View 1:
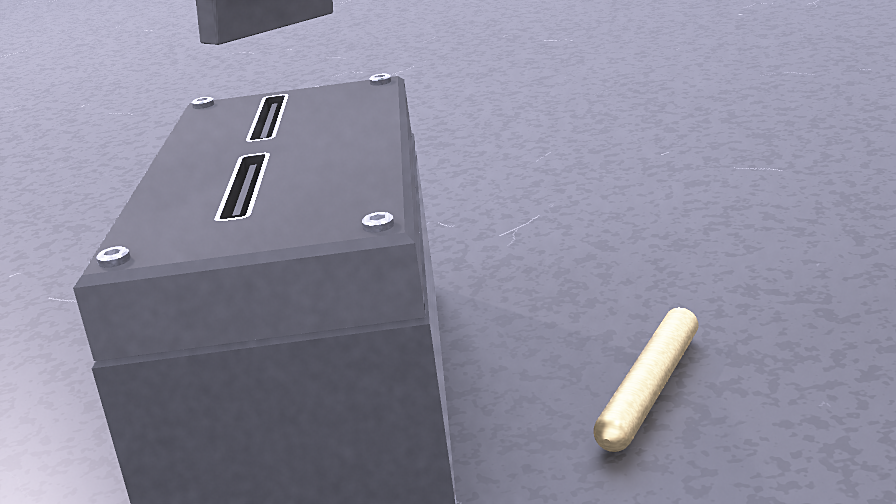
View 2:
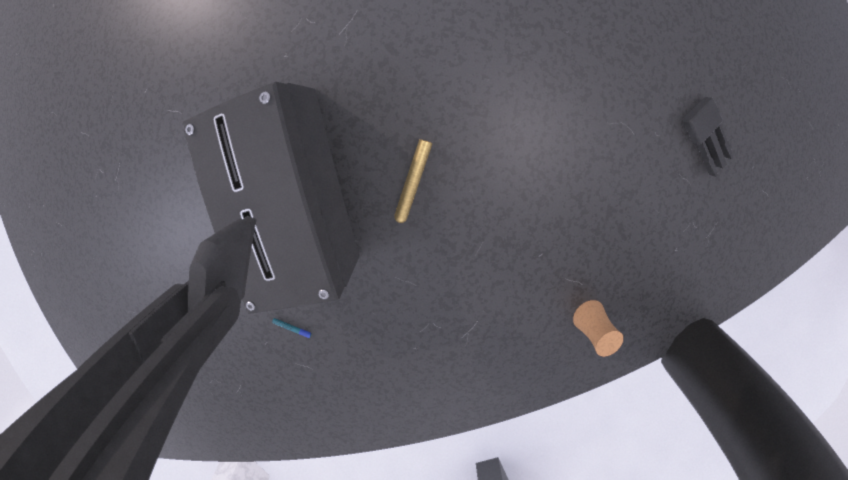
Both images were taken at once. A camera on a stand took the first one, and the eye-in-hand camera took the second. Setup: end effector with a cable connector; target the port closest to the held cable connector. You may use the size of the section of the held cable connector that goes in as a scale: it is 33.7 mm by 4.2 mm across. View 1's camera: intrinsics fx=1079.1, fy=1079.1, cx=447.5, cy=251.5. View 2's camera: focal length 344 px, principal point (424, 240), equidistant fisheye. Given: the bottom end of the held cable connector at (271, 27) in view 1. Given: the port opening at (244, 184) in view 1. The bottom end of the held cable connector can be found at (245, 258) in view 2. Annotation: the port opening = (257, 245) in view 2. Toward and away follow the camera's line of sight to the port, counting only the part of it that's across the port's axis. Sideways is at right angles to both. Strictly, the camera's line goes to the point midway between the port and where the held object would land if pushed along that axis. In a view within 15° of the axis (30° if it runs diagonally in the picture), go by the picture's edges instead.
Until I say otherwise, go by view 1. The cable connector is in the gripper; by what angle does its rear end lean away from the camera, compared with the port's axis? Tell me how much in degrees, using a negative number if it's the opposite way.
1

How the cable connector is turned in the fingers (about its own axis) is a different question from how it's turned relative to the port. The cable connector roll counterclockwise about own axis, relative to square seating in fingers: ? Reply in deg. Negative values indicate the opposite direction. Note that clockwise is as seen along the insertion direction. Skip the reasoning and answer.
-19

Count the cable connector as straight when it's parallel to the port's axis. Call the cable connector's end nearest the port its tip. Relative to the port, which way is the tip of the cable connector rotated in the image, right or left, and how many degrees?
Left, 6 degrees

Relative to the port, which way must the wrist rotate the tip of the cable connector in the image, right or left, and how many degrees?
Right, 6 degrees

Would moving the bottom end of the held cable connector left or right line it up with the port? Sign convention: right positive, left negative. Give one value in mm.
-10.1

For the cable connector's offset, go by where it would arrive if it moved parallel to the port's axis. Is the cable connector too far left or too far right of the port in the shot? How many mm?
Right, 10.1 mm

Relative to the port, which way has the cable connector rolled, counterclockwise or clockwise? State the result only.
clockwise

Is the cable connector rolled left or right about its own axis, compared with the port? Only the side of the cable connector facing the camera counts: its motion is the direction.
left

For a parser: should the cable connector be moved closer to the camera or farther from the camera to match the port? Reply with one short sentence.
It should be moved closer to the camera.

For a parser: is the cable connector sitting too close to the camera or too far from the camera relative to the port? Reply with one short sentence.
It is too far from the camera.

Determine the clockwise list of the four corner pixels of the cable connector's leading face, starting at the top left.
(198, 43), (316, 11), (334, 13), (218, 45)

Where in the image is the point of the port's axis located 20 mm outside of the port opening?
(222, 77)

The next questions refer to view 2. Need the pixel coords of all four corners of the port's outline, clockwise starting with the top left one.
(241, 212), (249, 210), (273, 277), (265, 279)

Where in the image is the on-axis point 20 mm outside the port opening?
(237, 263)

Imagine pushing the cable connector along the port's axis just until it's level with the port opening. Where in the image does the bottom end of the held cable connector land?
(272, 234)

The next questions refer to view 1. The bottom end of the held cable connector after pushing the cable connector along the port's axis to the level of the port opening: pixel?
(297, 171)
